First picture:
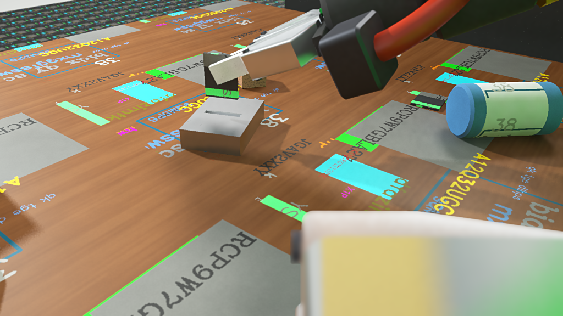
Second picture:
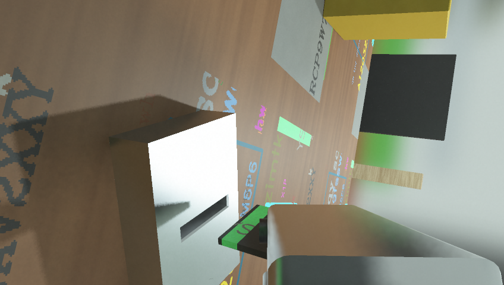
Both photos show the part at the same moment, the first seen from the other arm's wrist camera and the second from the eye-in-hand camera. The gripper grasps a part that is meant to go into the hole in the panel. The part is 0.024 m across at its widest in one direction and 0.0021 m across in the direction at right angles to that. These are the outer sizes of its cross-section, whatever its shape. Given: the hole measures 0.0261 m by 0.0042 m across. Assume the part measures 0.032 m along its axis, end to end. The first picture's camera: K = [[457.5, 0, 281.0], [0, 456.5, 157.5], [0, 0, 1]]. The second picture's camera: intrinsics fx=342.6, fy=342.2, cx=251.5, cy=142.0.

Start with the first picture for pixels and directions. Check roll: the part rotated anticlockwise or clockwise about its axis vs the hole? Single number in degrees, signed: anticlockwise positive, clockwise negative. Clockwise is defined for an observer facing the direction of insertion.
0
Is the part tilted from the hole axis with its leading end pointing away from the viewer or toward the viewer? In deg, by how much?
0°
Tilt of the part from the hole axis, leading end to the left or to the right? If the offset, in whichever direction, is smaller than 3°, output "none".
none
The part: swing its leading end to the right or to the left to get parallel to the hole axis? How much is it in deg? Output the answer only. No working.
0°
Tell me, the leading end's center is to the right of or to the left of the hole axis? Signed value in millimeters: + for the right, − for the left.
-0.1
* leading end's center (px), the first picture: [222, 97]
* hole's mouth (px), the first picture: [222, 113]
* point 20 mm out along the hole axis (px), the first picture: [221, 87]
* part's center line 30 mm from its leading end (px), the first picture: [220, 56]
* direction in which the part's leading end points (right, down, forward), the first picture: [-0.02, 0.86, 0.51]
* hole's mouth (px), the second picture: [207, 216]
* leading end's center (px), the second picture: [238, 222]
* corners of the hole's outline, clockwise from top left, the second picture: [181, 228], [227, 195], [228, 205], [182, 240]
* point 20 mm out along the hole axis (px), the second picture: [259, 230]
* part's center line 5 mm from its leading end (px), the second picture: [252, 226]
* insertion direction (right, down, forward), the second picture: [-0.87, -0.13, 0.47]
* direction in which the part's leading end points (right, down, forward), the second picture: [-0.88, -0.12, 0.47]
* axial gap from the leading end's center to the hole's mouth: 12.8 mm
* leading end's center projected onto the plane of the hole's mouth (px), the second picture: [206, 213]
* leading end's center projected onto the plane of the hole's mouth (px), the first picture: [222, 114]
